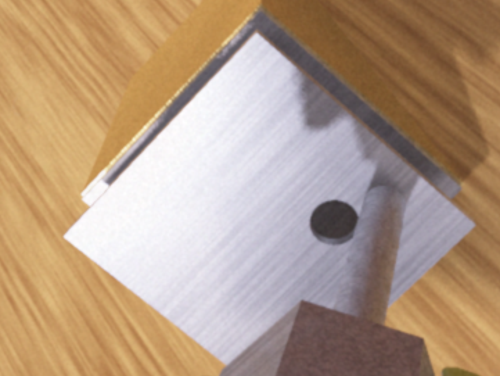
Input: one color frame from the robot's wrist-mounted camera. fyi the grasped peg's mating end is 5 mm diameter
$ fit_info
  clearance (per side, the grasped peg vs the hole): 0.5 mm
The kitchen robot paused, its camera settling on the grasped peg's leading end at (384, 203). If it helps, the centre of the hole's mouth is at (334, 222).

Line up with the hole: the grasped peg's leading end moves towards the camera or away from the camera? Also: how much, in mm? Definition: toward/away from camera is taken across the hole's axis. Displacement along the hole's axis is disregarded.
Away, 1.9 mm
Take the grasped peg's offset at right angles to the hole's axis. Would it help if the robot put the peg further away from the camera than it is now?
Yes
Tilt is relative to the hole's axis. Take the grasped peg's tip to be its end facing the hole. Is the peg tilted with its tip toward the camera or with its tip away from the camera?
It's tilted 1.5° with its tip away from the camera.
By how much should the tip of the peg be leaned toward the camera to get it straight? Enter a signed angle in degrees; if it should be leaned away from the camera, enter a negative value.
1.5°
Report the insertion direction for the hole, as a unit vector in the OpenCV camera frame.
[0.00, -0.24, 0.97]
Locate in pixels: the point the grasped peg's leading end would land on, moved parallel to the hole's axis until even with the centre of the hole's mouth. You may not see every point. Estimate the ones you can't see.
(384, 201)
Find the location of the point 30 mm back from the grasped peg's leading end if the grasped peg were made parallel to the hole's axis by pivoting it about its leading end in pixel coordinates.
(415, 366)
